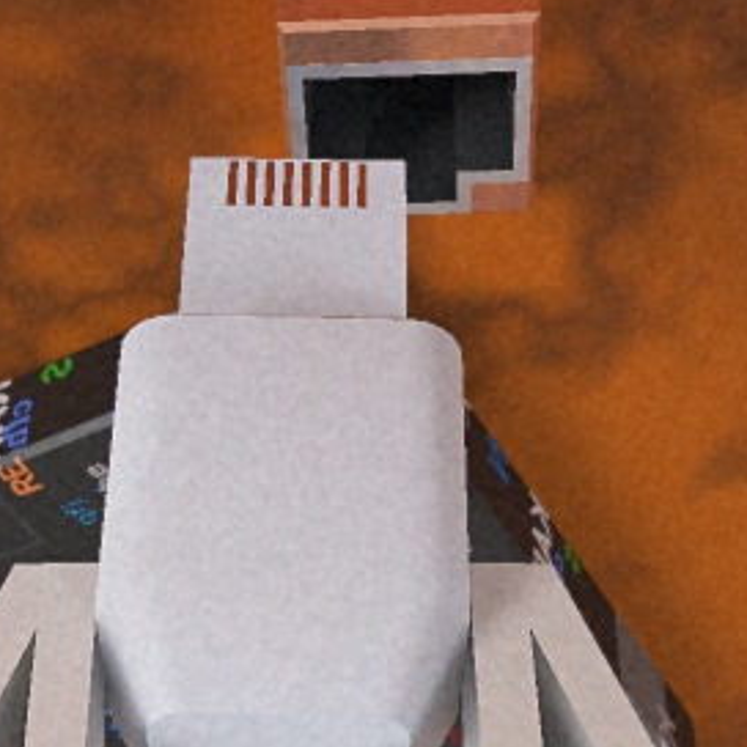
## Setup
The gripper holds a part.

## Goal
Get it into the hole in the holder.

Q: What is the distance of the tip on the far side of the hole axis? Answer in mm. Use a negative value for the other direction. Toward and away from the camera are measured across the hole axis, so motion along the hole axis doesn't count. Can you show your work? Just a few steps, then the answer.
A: Tip at [298, 202], hole at [409, 124]
Gap along the axis ≈ 6.3 mm
Pushed straight in, it lands at [300, 131]
Its miss has a component of 6.5 px farther from the camera
Scale that way ≈ 14.21 px/mm
Offset = 6.5 / 14.21 = 0.5 mm
=> 0.5
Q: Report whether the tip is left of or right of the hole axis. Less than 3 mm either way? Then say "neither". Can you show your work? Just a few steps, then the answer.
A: Tip at [298, 202], hole at [409, 124]
Gap along the axis ≈ 6.3 mm
Pushed straight in, it lands at [300, 131]
Its miss has a component of 109.3 px left
Scale that way ≈ 17.44 px/mm
Offset = 109.3 / 17.44 = 6.3 mm
=> Left
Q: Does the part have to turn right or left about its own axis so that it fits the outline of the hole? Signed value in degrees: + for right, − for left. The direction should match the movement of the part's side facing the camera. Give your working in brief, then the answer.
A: Across its tip, its midline runs from [193, 200] to [402, 204]
Matched to the hole, that would run from [194, 205] to [402, 199]
So it's rolled about 4° right
=> -4
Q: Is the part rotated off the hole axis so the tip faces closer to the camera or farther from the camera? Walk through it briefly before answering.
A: If it were straight, the part would be seen about 40° from end-on
It's seen about 42° from end-on
Its rear end leans 42 - 40 = 2° farther from the camera, so its tip points closer to the camera
=> Closer
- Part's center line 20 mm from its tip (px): [288, 476]
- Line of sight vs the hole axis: 38°
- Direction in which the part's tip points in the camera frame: [0.03, -0.81, 0.59]
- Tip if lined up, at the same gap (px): [411, 196]
